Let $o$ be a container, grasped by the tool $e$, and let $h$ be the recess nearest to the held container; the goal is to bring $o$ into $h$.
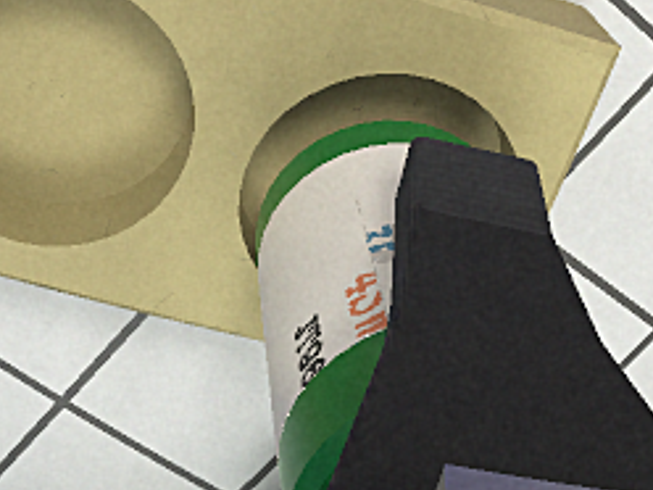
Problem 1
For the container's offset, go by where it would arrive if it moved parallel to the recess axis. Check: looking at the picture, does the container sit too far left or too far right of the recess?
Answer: Too far left
